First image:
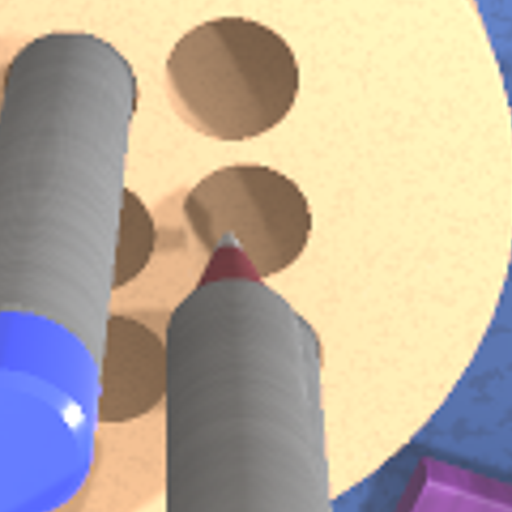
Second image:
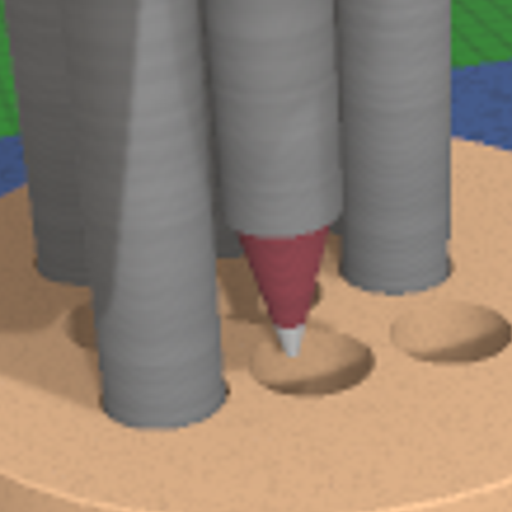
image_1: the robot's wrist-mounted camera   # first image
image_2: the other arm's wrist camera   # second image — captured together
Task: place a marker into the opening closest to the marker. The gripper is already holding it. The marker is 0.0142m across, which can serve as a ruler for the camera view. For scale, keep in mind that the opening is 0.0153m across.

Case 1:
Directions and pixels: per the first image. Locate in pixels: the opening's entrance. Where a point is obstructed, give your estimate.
(245, 222)

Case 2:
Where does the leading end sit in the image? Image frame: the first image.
(227, 237)

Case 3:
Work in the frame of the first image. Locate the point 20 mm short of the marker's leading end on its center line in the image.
(233, 335)

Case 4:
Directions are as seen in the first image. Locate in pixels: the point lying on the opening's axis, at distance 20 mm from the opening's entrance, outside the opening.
(247, 314)

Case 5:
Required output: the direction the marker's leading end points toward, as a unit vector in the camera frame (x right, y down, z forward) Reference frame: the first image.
[-0.02, -0.37, 0.93]

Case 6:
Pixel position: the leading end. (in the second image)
(292, 354)

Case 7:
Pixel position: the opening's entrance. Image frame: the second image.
(311, 362)

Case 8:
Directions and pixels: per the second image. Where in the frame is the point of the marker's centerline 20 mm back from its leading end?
(281, 209)

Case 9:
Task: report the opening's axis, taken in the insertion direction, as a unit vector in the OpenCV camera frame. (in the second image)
[0.03, 0.86, 0.51]

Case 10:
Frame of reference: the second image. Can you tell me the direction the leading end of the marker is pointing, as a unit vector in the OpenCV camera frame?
[0.04, 0.84, 0.54]

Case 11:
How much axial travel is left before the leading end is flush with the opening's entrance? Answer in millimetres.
0 mm

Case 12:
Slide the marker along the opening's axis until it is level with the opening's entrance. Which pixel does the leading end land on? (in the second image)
(292, 356)

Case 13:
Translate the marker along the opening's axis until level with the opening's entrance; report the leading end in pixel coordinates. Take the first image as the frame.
(227, 236)

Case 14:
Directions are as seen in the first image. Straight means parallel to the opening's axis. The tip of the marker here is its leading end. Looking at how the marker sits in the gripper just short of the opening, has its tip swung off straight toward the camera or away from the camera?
Its tip has swung 2° toward the camera.

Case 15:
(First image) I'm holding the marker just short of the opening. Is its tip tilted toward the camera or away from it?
Toward the camera.

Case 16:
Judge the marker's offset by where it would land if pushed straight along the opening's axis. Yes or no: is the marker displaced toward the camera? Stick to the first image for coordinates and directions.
No

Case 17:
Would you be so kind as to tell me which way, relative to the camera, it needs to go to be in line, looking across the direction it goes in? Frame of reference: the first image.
Toward the camera

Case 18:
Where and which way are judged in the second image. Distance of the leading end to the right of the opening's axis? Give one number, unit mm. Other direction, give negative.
-2

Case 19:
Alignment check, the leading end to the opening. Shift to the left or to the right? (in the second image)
right
